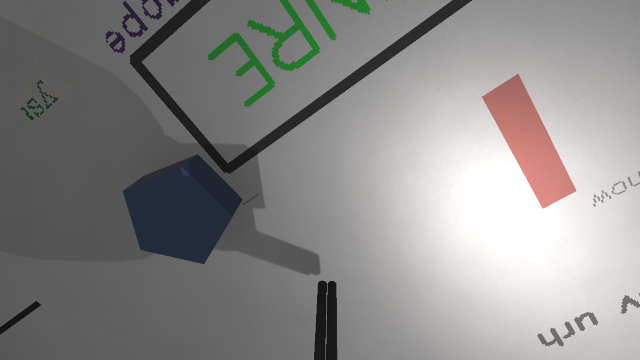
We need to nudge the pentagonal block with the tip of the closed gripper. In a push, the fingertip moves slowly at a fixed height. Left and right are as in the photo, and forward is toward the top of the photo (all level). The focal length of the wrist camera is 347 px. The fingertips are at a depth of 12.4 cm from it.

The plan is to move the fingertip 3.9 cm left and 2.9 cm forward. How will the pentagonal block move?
It slides, and turns counterclockwise by about 20° (seen from above).
